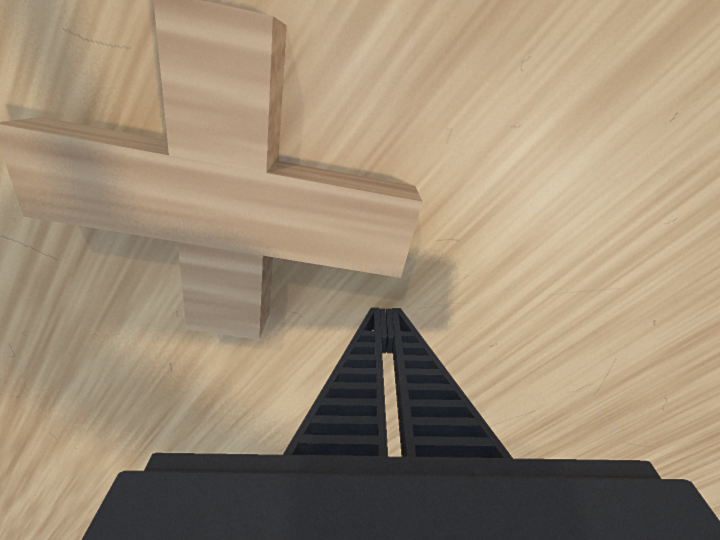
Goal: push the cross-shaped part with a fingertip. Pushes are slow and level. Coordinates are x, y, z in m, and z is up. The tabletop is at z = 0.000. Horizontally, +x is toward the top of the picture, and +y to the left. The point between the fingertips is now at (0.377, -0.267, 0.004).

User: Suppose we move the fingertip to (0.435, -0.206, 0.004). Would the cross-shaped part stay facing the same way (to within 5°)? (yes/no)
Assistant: yes

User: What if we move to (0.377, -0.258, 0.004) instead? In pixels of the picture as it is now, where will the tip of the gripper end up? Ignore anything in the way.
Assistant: (364, 317)

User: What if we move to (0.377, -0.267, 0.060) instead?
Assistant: (396, 448)
